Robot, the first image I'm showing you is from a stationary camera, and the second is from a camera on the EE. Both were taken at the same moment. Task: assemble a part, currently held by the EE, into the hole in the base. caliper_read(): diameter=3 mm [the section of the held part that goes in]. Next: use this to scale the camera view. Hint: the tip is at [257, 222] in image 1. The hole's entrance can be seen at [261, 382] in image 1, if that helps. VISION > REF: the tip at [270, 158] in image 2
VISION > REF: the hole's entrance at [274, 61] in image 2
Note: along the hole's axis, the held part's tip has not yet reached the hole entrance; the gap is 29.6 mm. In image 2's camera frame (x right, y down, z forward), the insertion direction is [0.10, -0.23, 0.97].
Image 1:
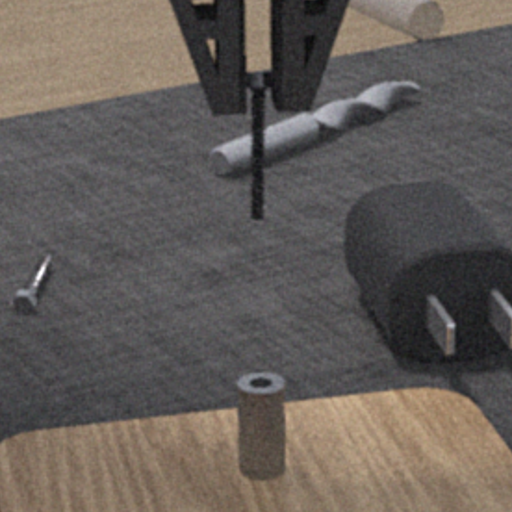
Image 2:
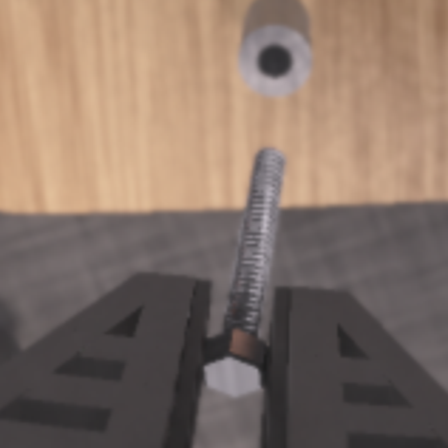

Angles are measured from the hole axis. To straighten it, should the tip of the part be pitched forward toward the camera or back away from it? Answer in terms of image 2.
The tip should be pitched back away from the camera.
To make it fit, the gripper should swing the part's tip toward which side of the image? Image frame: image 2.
Left
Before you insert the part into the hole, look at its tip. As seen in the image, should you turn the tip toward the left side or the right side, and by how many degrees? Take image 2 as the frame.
The left side, 4 degrees
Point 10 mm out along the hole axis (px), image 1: [260, 330]
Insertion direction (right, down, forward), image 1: [0.04, 0.93, 0.36]
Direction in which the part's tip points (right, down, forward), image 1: [-0.01, 1.00, 0.00]
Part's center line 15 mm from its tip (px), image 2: [249, 280]
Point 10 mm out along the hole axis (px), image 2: [273, 87]
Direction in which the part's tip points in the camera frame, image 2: [0.17, -0.57, 0.81]
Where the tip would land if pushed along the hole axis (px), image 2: [275, 66]
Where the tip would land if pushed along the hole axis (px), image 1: [259, 381]
